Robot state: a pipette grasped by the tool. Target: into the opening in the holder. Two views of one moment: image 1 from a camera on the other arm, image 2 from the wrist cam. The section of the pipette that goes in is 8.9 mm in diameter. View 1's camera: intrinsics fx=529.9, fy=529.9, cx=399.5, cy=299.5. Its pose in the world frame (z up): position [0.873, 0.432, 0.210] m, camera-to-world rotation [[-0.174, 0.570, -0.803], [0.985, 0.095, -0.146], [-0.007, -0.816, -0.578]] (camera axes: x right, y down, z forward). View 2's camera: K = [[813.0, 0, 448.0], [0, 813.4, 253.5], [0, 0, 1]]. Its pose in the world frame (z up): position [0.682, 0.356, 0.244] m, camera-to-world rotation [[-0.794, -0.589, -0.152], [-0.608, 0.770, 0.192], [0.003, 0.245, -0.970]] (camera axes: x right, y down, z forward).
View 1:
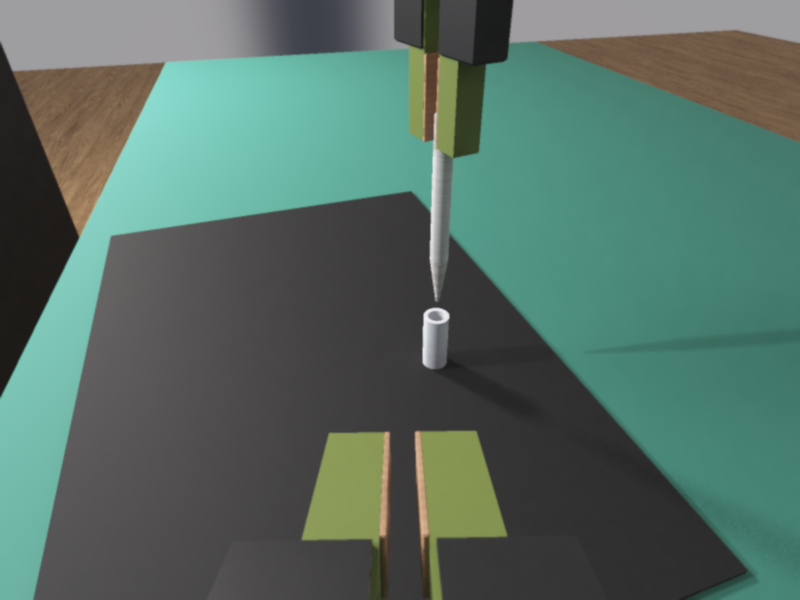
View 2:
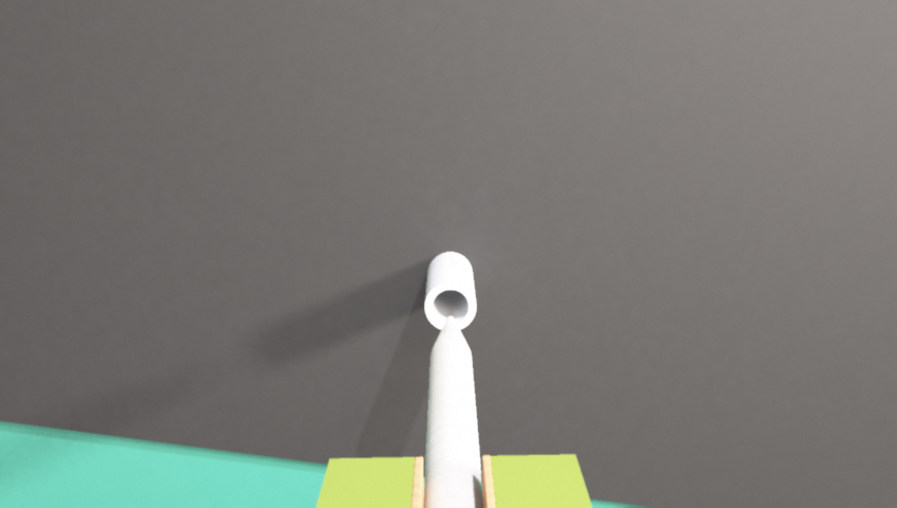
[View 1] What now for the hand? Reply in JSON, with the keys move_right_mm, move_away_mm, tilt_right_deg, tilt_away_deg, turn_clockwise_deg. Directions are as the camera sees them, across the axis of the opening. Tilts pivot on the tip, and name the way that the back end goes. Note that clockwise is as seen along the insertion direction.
{"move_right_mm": -0.1, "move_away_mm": 0.1, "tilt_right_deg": 0, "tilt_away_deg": 0, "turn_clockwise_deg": 0}
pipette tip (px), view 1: (437, 300)
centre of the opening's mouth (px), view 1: (436, 315)
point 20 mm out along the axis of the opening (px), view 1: (437, 285)
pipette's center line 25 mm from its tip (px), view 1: (439, 261)
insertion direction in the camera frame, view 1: [0.01, 0.82, 0.58]
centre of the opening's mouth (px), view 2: (450, 306)
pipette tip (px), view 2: (450, 319)
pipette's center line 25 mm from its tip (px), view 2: (450, 354)
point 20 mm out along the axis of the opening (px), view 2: (451, 331)
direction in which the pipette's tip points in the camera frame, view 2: [0.00, -0.24, 0.97]
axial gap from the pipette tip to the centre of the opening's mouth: 10 mm
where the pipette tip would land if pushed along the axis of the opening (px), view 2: (450, 307)
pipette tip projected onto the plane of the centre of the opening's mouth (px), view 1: (436, 315)
